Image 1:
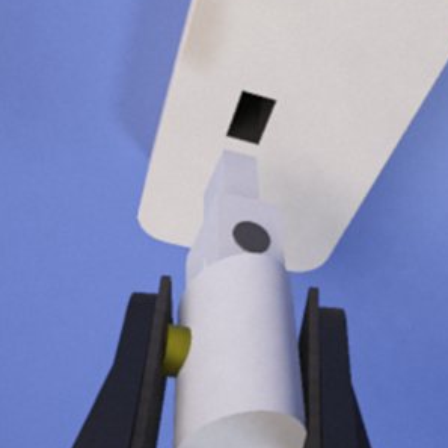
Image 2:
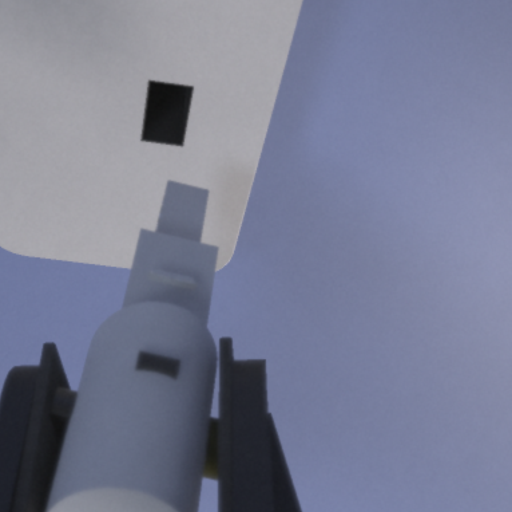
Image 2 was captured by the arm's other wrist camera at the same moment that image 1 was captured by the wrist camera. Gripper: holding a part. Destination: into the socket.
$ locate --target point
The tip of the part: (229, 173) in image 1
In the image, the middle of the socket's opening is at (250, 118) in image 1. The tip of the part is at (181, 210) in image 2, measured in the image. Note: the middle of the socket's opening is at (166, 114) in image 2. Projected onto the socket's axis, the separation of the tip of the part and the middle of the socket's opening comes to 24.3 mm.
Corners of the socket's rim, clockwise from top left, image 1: (242, 91), (275, 100), (257, 144), (226, 135)
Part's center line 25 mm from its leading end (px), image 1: (232, 262)
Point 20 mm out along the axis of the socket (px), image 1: (246, 173)
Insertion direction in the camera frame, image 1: [0.04, -0.75, 0.66]
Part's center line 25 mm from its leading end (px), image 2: (161, 314)
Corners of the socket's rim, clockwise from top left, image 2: (149, 81), (192, 87), (181, 145), (142, 139)
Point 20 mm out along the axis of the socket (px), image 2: (160, 181)
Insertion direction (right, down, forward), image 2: [0.04, -0.76, 0.65]
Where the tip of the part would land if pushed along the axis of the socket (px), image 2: (186, 127)
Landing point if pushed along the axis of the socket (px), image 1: (236, 106)
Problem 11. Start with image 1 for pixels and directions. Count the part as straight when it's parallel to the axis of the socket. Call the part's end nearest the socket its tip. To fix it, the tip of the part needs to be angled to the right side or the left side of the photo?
It needs to be angled to the right side.
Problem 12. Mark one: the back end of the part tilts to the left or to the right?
right
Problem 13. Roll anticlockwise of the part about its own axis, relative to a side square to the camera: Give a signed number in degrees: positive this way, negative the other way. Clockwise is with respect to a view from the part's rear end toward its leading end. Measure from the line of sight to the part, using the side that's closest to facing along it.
-20
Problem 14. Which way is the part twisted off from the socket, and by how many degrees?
Clockwise, 3°
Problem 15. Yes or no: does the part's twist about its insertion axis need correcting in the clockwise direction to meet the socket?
No
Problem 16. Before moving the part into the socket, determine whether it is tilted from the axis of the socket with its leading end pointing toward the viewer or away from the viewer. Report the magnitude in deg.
1° toward
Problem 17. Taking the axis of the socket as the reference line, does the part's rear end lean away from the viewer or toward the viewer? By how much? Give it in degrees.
1° away
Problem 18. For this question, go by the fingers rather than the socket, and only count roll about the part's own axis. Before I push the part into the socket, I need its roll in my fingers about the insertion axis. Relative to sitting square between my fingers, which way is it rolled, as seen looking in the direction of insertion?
Clockwise
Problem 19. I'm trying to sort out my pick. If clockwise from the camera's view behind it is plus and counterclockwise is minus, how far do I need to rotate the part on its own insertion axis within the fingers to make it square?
-17°
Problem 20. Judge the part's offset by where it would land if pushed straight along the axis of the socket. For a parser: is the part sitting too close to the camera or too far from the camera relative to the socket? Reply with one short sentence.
It is too close to the camera.
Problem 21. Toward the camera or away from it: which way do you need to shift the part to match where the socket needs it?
Away
